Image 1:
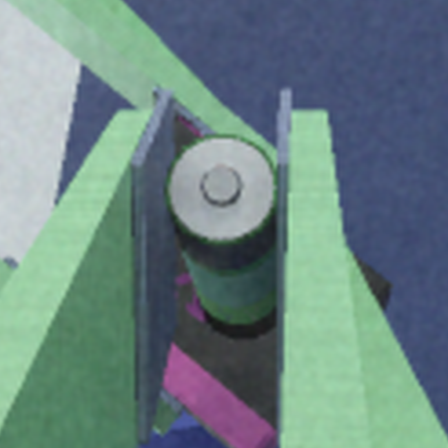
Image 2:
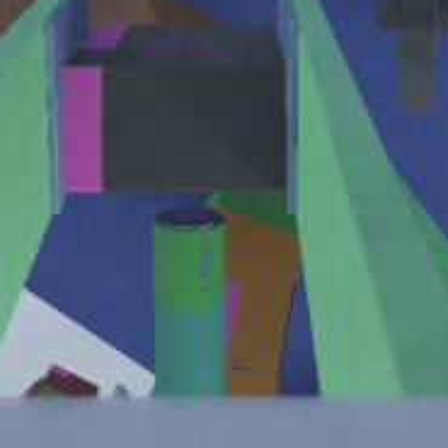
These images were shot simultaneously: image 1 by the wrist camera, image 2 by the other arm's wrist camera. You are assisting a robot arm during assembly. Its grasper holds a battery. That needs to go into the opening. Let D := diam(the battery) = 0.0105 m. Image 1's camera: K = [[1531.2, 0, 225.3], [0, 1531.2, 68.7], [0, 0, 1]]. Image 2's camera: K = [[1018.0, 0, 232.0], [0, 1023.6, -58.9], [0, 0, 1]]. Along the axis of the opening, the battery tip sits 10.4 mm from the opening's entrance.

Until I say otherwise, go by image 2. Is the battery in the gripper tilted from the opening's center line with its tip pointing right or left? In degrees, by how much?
0°
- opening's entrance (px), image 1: [242, 296]
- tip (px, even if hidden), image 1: [239, 280]
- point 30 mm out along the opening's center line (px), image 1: [232, 244]
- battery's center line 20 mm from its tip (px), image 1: [232, 244]
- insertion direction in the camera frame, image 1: [0.05, 0.32, 0.95]
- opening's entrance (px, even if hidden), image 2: [189, 146]
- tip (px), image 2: [189, 216]
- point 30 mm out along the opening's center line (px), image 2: [190, 346]
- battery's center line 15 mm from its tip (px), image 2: [189, 316]
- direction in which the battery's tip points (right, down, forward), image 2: [0.00, -1.00, -0.07]
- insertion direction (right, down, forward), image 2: [0.00, -1.00, -0.07]
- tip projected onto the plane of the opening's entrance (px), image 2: [189, 146]
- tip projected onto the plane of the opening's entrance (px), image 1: [242, 296]
